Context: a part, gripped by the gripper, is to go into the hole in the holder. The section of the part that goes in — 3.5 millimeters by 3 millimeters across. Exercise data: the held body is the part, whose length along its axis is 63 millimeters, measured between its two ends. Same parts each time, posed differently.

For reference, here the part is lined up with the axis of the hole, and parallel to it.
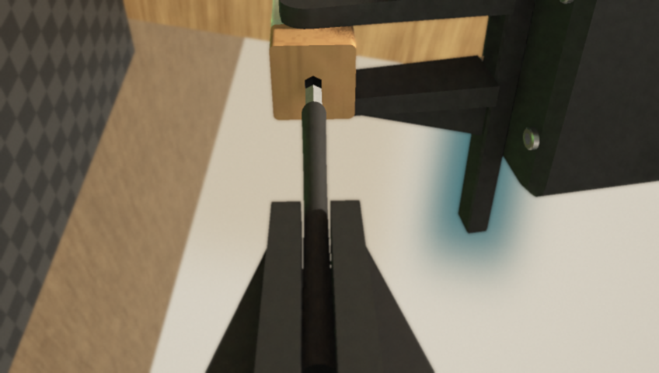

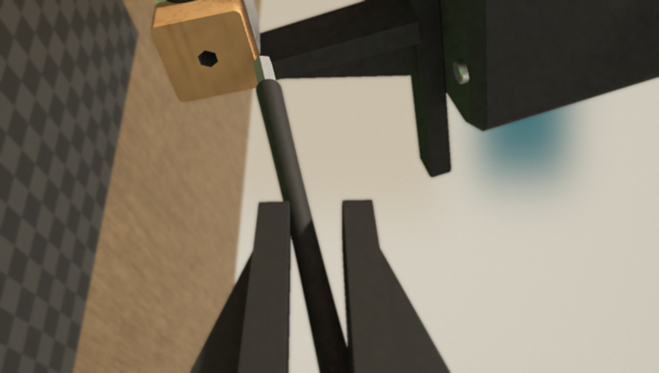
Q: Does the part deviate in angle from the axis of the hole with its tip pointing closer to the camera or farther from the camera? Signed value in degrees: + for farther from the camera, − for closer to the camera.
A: -7.6

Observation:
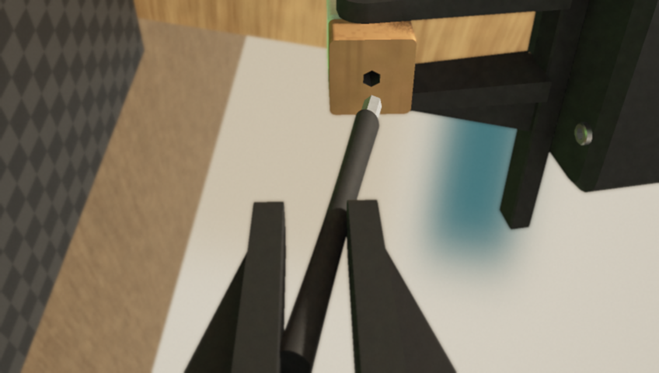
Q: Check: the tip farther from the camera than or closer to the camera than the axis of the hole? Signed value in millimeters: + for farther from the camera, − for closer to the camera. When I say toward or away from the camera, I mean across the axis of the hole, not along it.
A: 2.6
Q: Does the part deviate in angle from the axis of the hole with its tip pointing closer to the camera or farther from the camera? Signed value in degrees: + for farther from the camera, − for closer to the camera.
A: 5.2

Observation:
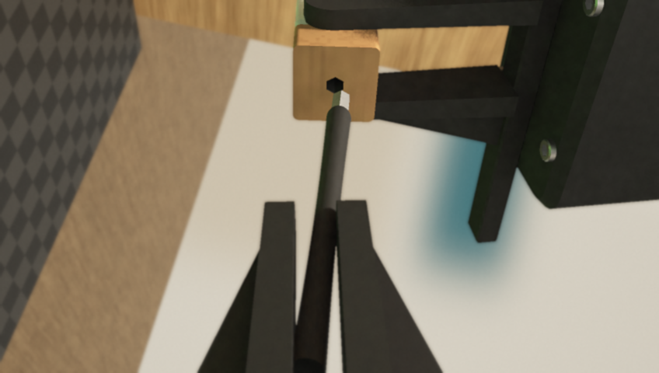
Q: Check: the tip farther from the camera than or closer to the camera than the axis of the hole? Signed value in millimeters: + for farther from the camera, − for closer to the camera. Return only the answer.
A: 1.0
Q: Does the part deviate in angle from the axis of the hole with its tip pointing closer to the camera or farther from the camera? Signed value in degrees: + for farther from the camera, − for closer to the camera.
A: 1.5

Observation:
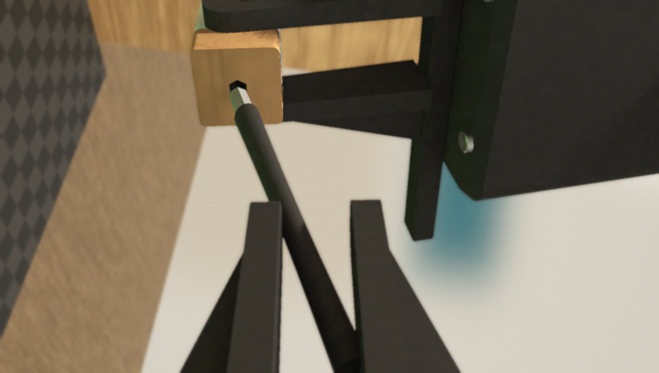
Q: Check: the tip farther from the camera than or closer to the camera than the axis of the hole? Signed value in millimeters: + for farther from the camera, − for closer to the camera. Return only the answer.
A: 0.0
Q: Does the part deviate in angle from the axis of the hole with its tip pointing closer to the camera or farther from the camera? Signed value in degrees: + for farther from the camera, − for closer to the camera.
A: -0.6

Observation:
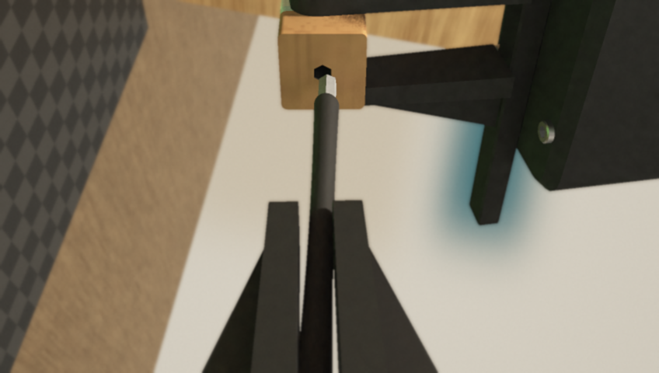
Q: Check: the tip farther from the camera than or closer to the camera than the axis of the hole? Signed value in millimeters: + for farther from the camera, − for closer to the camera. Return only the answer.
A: 1.0
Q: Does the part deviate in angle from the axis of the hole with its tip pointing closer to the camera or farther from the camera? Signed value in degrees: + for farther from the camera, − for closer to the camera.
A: -2.0

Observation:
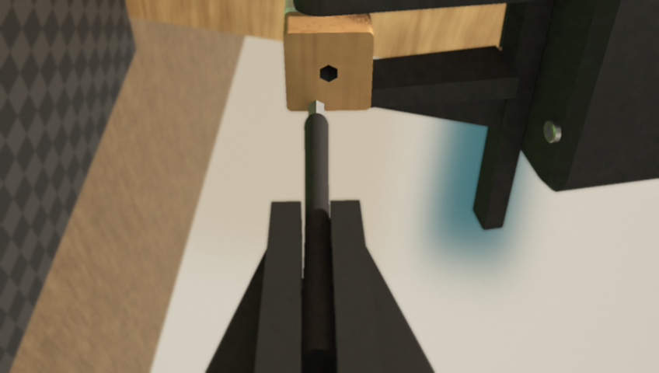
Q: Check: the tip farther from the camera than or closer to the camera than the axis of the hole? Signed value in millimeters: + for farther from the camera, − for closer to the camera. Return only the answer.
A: 7.3
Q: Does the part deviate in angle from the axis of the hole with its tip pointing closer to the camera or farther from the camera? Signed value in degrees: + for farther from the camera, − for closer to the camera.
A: 5.4

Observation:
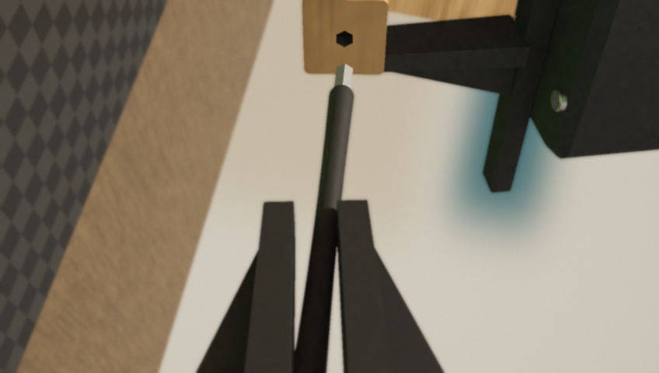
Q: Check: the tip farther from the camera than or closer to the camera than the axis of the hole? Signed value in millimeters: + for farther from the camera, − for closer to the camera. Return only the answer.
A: 0.0
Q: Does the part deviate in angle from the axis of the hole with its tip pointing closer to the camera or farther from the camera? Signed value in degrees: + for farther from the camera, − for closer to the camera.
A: -4.4
